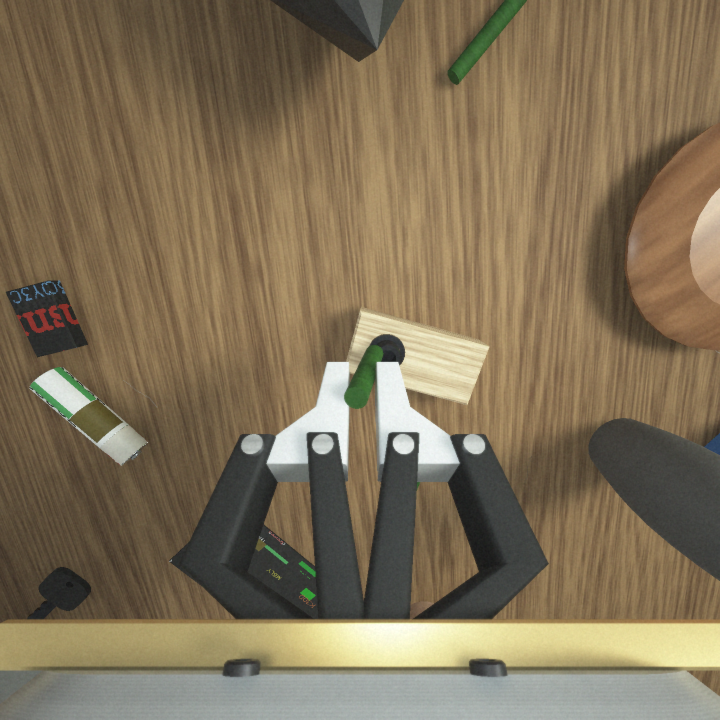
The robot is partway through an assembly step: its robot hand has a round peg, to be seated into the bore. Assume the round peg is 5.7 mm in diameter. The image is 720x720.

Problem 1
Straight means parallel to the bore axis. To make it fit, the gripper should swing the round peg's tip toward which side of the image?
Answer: Left
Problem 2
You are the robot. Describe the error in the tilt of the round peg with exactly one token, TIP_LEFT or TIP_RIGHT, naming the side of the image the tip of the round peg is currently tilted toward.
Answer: TIP_RIGHT
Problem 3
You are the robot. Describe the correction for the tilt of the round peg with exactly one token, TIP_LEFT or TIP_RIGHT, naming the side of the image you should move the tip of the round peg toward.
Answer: TIP_LEFT
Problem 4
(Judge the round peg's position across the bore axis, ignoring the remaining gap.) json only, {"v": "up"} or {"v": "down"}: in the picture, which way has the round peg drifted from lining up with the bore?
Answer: {"v": "up"}
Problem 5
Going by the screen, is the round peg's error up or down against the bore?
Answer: The error is up on the screen.
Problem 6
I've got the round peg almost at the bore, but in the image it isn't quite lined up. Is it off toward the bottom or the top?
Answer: top
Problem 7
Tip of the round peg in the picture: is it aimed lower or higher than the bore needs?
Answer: higher
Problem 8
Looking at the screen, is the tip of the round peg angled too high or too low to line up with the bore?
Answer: Too high
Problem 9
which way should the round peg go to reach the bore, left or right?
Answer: right
